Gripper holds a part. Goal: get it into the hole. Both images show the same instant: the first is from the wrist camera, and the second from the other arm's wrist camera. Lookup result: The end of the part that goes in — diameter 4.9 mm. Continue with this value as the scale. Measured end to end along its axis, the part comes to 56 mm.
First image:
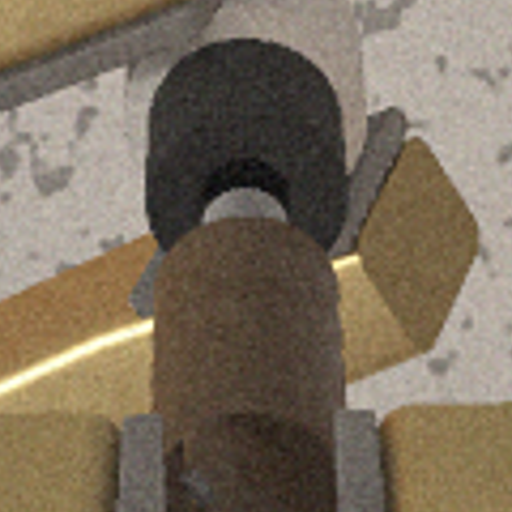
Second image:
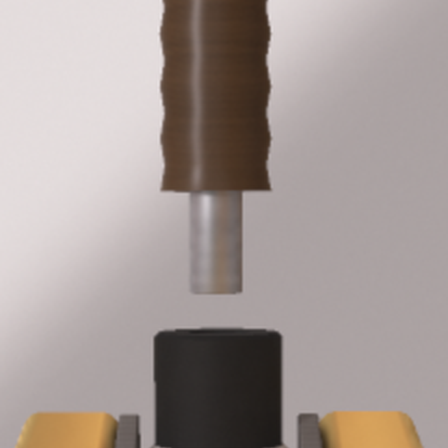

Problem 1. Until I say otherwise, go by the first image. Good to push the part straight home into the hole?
Yes. It's lined up and straight, so guide it straight in.
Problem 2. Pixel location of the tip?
[244, 225]
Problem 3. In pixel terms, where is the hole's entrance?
[246, 201]
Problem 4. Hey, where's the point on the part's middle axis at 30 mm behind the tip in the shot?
[250, 488]
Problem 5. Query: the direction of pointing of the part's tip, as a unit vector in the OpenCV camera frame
[0.02, -0.43, 0.90]
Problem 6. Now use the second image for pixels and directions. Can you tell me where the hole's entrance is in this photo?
[218, 331]
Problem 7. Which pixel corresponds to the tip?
[216, 293]
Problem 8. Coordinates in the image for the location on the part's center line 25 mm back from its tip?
[215, 19]
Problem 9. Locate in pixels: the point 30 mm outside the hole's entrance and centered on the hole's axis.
[217, 3]
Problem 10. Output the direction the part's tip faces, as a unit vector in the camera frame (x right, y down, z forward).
[0.00, 1.00, 0.05]
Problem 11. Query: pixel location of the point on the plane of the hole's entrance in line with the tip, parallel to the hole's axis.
[216, 331]
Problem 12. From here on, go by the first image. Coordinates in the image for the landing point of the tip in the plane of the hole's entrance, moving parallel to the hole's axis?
[244, 198]
